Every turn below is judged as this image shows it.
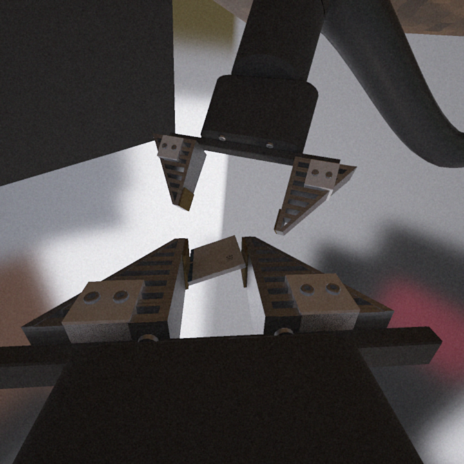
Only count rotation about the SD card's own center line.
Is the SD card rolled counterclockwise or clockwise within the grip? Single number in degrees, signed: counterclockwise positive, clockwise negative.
17
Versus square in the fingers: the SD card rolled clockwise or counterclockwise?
Counterclockwise
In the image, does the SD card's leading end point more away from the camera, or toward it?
Away
